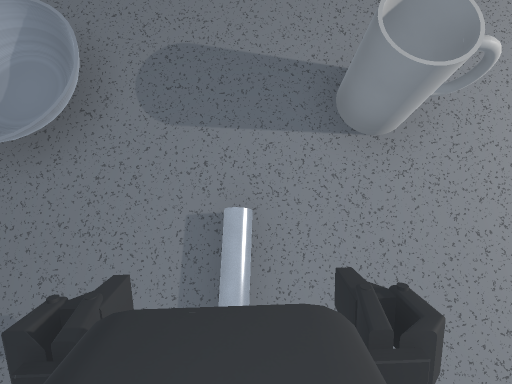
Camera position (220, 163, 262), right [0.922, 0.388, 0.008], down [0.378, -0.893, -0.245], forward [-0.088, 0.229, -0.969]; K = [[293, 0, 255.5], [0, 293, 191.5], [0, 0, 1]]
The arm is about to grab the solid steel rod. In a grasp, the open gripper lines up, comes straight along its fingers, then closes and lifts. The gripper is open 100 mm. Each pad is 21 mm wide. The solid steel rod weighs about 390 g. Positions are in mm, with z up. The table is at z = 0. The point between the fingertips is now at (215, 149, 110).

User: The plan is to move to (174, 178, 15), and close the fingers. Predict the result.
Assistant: It's held firmly, and lifts cleanly.
